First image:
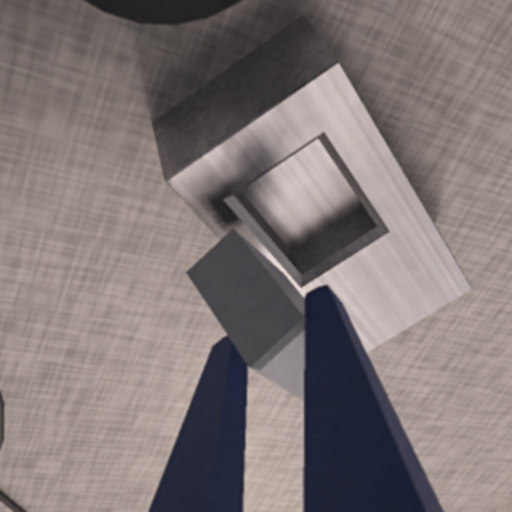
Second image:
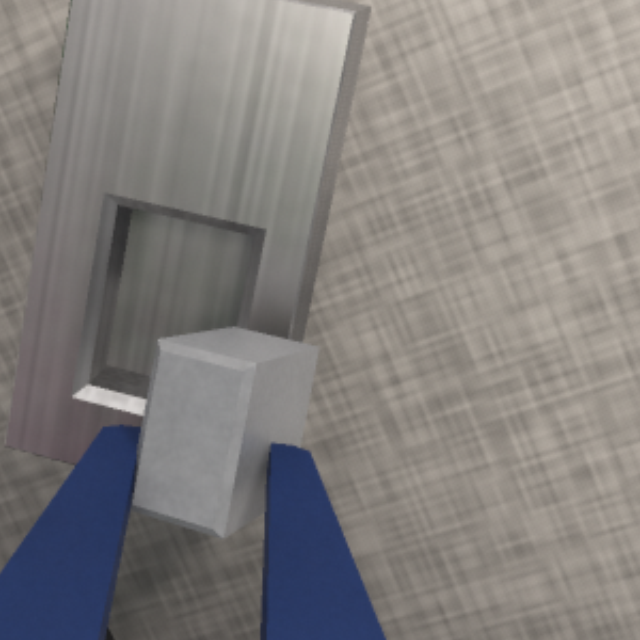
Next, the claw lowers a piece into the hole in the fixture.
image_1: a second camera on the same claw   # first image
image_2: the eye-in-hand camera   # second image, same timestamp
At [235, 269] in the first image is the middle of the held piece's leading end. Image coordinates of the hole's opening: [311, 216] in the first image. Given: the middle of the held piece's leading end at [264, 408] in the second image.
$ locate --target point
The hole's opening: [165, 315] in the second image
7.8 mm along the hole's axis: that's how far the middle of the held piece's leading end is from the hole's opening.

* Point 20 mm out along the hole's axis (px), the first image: [345, 285]
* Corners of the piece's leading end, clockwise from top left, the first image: [190, 267], [229, 231], [275, 271], [239, 304]
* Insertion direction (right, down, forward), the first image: [-0.25, -0.61, 0.75]
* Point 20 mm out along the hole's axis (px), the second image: [119, 367]
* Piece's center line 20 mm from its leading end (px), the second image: [203, 432]
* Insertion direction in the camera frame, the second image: [0.21, -0.18, 0.96]
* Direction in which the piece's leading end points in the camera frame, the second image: [0.35, 0.05, 0.93]
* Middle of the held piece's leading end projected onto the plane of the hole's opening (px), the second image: [275, 386]
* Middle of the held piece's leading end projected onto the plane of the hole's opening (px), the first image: [226, 243]
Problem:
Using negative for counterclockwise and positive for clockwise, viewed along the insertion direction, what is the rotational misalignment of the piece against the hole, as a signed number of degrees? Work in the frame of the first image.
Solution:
-3°
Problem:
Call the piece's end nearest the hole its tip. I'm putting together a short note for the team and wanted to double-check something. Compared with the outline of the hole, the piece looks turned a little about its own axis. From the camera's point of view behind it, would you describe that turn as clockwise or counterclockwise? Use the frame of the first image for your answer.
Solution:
Counterclockwise
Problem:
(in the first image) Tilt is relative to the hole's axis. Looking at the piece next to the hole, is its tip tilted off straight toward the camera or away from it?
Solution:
Its tip is tilted off toward the camera.
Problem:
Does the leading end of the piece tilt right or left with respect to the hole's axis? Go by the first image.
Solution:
Left
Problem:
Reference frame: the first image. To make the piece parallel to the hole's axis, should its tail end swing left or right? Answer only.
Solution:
Left
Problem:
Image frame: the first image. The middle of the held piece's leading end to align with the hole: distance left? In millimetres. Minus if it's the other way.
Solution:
-16
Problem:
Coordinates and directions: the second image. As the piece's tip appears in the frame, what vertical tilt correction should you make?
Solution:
Tip tilted up
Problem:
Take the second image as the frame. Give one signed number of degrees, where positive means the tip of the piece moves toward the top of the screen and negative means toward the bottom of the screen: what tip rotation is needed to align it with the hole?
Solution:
13
